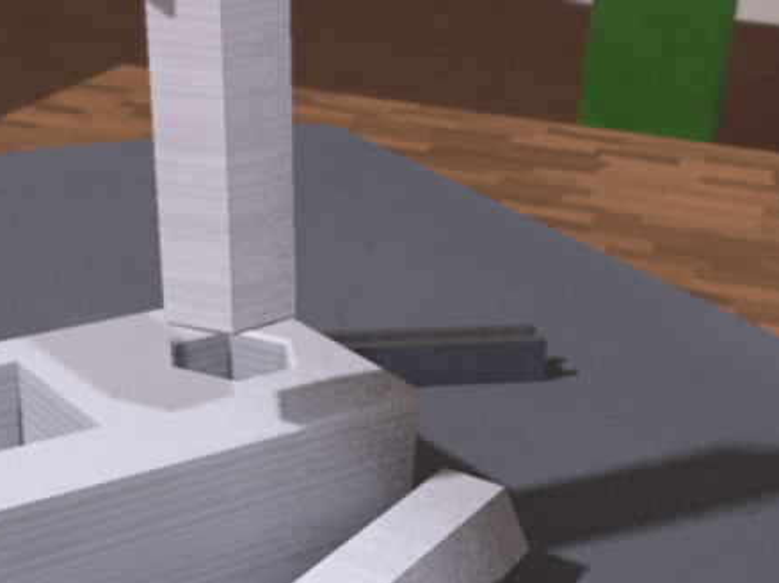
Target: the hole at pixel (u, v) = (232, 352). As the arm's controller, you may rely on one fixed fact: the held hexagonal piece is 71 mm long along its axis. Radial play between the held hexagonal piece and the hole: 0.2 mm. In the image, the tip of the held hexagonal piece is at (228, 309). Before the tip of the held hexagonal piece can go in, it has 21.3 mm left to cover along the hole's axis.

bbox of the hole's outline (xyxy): [175, 329, 291, 377]
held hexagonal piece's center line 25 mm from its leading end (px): (222, 164)
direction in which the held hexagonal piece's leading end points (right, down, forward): [0.02, 0.89, 0.45]
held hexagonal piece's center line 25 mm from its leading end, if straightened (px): (233, 163)
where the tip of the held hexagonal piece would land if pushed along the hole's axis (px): (224, 425)
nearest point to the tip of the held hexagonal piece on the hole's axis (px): (236, 246)
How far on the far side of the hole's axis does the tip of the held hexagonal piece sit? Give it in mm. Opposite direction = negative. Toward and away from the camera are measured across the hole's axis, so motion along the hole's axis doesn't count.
-32.1
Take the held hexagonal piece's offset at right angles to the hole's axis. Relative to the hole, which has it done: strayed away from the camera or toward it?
toward
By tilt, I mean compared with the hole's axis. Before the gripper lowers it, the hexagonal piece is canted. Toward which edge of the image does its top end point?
Left
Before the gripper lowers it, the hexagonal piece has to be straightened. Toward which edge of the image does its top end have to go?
Right
